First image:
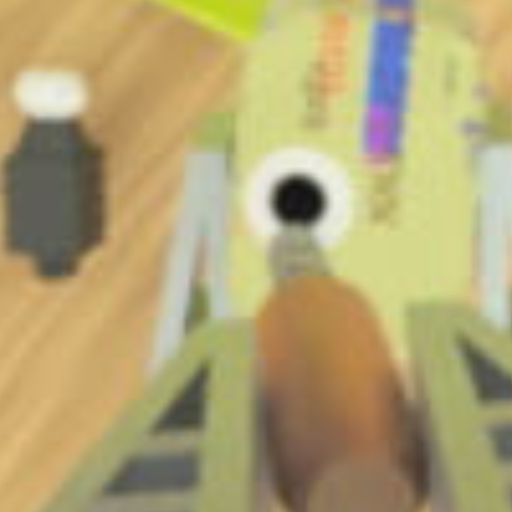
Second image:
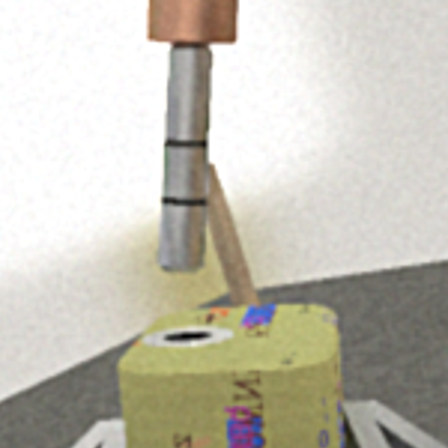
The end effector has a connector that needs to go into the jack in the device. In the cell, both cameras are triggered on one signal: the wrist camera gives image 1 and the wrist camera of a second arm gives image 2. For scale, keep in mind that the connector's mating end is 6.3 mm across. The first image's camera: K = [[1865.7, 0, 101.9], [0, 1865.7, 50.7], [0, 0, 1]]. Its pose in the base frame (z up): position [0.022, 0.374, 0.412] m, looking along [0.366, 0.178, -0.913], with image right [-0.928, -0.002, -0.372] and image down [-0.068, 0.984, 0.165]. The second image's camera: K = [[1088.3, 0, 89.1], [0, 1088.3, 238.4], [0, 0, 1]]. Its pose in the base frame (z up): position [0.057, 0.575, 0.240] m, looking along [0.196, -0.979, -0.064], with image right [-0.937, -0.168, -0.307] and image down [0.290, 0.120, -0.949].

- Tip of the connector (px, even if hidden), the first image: (293, 251)
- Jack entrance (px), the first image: (298, 201)
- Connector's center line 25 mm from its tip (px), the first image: (312, 321)
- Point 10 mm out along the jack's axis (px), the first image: (293, 225)
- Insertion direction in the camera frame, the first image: [0.16, -0.18, 0.97]
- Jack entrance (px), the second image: (187, 336)
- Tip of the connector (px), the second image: (180, 271)
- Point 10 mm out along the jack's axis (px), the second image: (181, 264)
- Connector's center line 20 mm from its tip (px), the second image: (187, 120)
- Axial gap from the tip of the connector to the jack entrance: 9.5 mm
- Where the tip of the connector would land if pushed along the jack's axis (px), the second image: (186, 341)
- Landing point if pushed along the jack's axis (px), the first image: (298, 228)
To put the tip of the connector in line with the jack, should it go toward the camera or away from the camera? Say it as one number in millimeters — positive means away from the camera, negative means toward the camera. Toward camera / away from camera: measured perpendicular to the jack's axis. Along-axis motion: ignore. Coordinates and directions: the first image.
-3.0
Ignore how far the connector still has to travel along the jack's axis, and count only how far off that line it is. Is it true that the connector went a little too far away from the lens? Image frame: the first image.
Yes
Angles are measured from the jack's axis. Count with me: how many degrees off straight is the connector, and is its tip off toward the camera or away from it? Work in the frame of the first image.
2 degrees, away from the camera.
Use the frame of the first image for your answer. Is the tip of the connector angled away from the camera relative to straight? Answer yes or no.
yes
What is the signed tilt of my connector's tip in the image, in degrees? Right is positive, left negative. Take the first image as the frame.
-7°
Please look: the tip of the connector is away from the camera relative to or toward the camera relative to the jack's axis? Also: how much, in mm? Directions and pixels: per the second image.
3.1 mm toward
